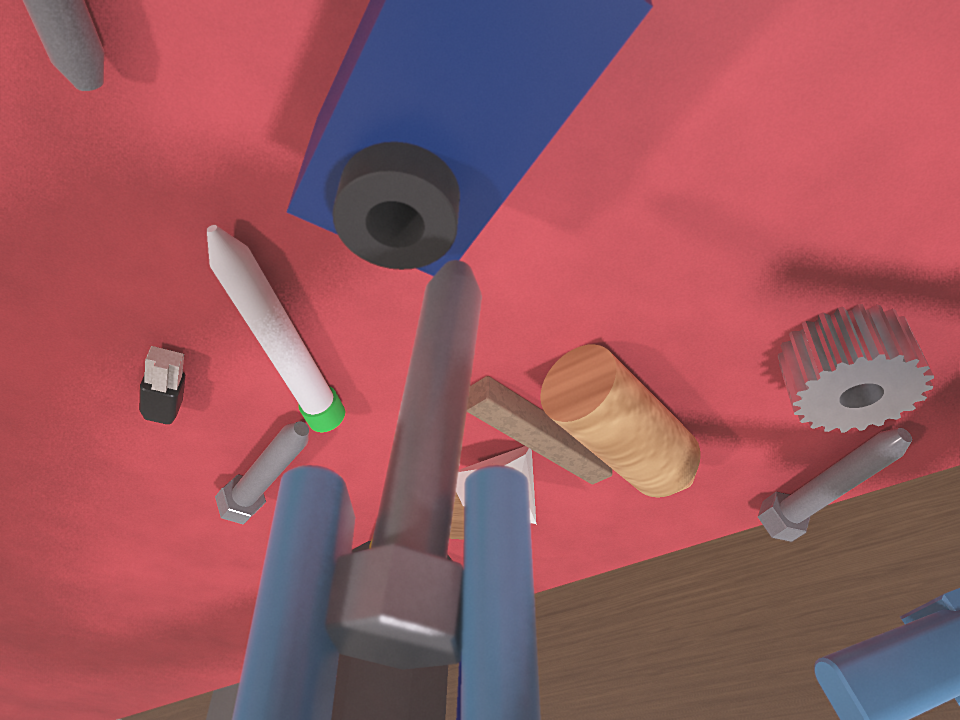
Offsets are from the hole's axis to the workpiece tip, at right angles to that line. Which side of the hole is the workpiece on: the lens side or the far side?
the far side
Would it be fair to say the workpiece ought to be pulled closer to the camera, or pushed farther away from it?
pulled
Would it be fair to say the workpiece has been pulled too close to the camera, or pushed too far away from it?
pushed
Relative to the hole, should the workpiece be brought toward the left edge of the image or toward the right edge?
It should be brought toward the left edge.
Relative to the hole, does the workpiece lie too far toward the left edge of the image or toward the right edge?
It lies too far toward the right edge.
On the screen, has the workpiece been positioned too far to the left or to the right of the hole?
It has been positioned too far to the right.
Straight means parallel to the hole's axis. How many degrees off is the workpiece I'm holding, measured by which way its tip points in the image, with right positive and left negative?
4°
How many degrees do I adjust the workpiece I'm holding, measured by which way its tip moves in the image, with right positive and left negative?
-4°
